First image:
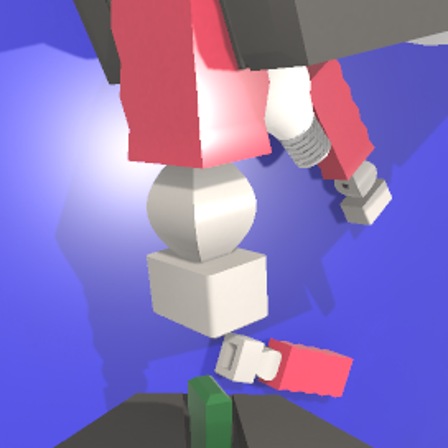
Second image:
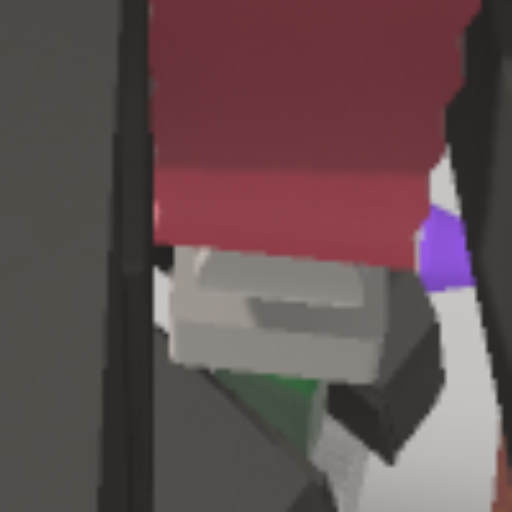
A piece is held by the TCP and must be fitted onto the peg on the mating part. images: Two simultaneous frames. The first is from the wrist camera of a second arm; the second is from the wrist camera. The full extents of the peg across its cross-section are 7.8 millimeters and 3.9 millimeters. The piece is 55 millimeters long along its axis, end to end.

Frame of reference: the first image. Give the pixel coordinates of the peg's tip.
(209, 384)
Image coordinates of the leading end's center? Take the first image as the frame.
(208, 314)
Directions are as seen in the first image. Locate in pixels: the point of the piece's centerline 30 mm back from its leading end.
(190, 77)
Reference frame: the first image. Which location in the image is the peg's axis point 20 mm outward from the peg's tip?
(210, 249)
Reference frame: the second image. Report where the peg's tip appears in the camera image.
(272, 345)
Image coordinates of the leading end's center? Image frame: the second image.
(276, 302)
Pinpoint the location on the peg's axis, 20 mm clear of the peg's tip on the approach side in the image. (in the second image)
(274, 260)
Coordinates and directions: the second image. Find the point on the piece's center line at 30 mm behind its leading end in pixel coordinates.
(294, 102)
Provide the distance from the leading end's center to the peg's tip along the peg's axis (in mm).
10.8 mm
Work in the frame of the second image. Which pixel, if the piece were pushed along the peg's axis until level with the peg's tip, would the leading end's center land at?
(275, 345)
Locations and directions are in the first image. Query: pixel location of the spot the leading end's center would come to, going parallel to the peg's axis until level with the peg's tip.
(208, 384)
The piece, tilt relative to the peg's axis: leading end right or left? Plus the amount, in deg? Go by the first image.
Right, 4°
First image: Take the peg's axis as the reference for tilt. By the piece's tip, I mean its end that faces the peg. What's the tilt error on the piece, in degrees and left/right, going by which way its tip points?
4° right
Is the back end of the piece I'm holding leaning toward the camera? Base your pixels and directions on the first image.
Yes.
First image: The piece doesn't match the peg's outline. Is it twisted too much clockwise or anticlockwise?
anticlockwise
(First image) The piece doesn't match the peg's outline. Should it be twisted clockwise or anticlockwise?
clockwise
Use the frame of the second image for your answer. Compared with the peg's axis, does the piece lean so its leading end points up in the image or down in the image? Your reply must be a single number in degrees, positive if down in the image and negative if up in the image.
4
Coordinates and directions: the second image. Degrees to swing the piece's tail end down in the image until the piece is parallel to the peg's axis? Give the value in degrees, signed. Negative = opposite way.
4
